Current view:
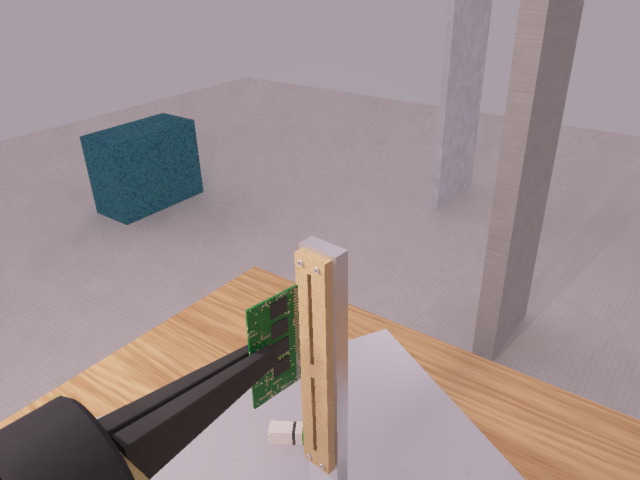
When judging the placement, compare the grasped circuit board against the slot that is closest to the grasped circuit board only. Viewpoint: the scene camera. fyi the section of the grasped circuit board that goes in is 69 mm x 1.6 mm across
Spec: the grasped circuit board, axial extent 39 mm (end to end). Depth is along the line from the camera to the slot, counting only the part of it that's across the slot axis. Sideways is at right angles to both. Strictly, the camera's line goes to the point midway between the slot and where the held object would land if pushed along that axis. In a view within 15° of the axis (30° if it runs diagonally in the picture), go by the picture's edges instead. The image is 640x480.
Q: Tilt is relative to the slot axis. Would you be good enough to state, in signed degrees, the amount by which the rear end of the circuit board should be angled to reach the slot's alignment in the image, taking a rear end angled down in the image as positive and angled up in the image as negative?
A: +3°
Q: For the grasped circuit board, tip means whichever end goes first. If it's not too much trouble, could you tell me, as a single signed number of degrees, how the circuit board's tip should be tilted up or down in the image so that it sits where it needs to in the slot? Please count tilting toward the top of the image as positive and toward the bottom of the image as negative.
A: +3°
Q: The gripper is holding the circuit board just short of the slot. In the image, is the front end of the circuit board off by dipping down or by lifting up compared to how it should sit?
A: down
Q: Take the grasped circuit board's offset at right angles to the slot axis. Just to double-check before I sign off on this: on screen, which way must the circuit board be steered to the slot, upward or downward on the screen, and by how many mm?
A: Upward, 1.5 mm
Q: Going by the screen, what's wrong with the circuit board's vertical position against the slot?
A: It's low
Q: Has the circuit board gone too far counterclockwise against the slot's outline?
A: Yes
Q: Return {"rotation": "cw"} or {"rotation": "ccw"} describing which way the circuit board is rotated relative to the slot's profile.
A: {"rotation": "ccw"}
